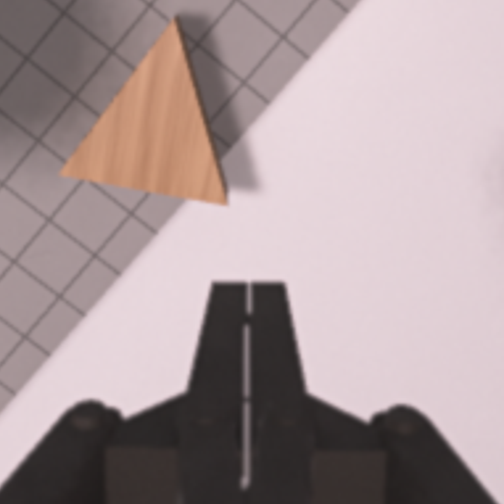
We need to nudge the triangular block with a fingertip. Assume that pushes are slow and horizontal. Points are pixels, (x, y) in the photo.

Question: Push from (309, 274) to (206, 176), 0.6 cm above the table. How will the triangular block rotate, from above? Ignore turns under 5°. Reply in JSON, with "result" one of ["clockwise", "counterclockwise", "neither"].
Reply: {"result": "neither"}
